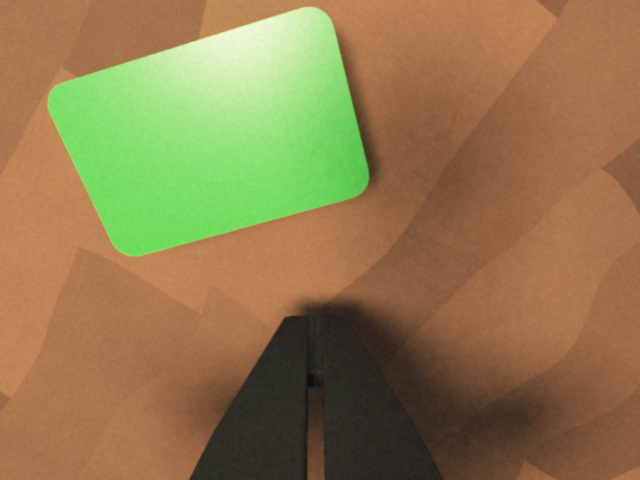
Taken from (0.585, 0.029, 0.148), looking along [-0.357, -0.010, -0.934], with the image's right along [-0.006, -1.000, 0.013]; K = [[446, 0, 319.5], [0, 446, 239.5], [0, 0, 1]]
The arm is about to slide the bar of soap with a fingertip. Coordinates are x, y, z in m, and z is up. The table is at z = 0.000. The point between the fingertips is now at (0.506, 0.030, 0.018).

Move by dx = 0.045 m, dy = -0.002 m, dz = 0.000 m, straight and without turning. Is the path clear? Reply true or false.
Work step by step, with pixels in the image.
Path of the gripper's tip: (315, 321) to (320, 191)
Height above the table: 0.018 m to 0.018 m
After 0.036 m, a finger hits the bar of soap at (282, 216).
Answer: false
